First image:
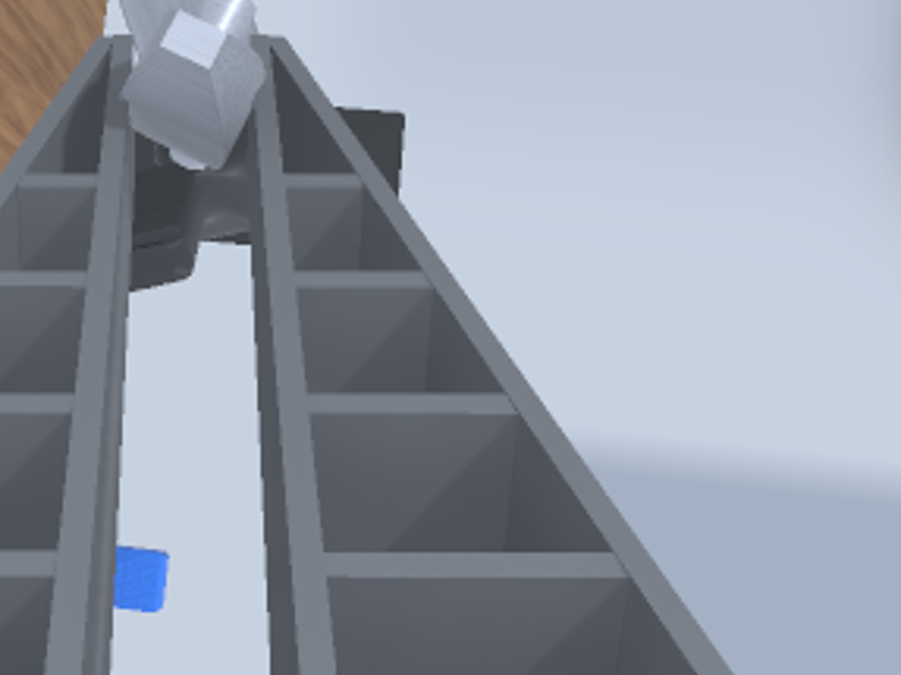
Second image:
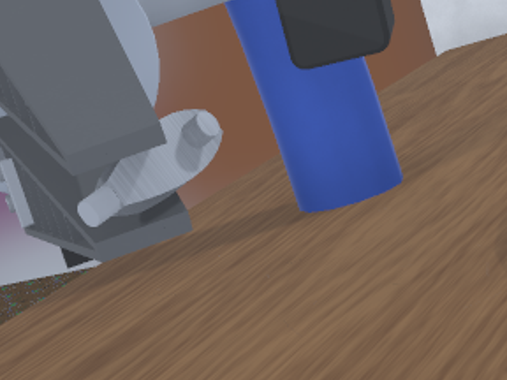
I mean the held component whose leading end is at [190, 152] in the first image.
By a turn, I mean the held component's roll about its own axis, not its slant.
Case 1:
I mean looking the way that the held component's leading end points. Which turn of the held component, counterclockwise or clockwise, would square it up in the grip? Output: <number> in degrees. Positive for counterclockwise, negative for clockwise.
27
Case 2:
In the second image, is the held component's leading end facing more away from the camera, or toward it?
toward
